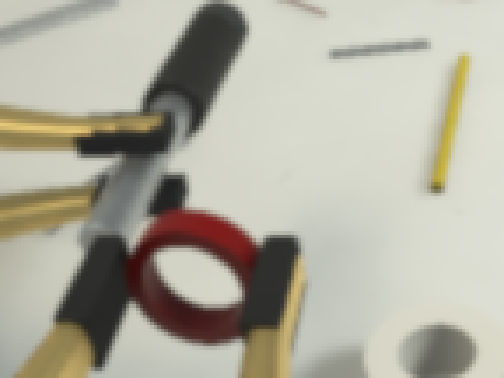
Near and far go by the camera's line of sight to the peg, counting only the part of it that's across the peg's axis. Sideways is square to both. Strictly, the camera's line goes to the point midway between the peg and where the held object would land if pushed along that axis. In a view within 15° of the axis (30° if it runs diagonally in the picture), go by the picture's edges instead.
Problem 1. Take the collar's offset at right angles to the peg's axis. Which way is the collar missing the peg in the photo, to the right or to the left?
It's missing it to the right.
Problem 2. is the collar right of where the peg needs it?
yes
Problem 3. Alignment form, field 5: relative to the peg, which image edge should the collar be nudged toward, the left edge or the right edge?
Left edge
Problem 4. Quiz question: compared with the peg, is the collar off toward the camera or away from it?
Toward it
